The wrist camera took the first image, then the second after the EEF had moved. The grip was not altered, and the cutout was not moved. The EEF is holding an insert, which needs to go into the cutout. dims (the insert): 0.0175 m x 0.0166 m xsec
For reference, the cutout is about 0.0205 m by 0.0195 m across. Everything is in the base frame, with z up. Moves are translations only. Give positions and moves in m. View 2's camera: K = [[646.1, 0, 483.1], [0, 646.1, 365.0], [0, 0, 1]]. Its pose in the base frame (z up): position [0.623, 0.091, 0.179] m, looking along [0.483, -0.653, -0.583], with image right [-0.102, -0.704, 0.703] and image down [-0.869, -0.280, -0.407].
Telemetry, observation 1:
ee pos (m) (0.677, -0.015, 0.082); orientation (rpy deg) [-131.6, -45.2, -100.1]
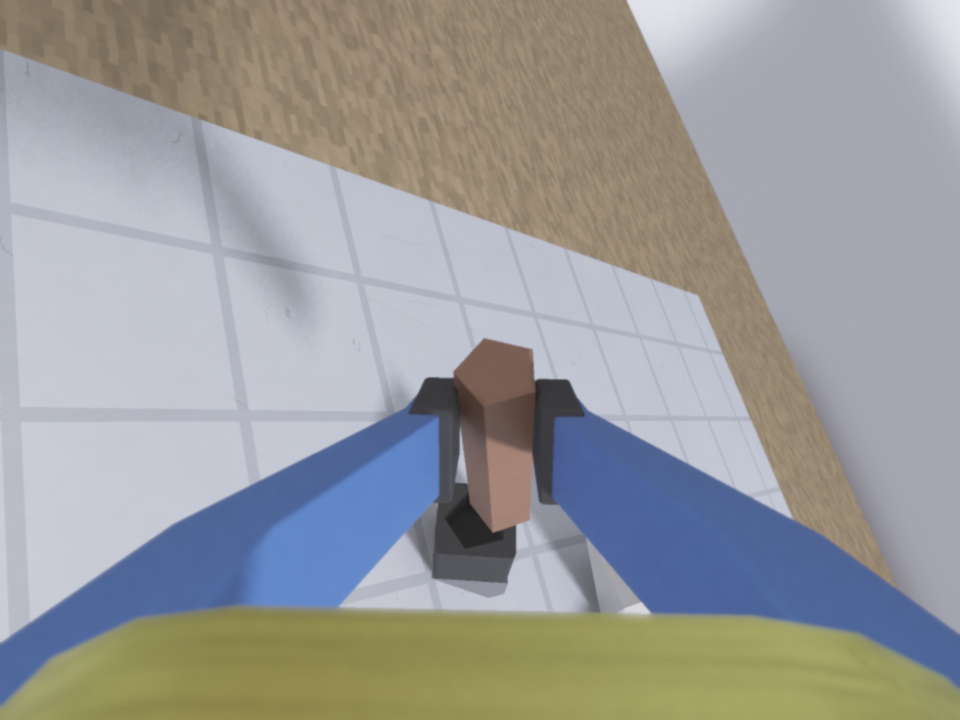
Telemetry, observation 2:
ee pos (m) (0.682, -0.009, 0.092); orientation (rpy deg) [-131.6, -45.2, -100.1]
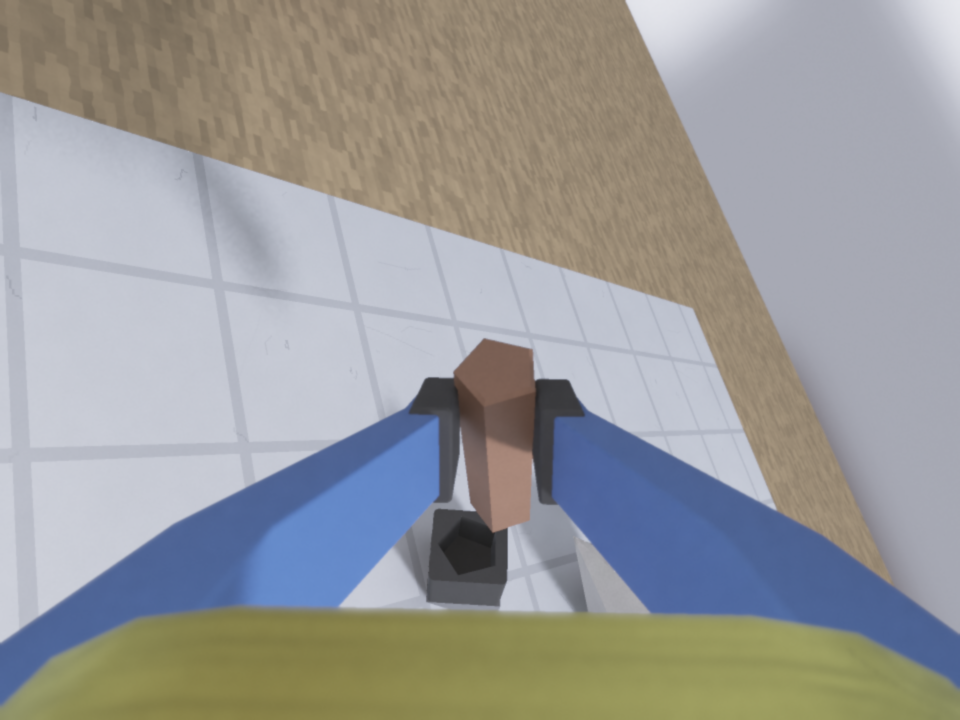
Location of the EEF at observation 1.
(0.677, -0.015, 0.082)

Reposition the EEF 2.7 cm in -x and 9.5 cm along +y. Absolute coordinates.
(0.655, 0.086, 0.092)
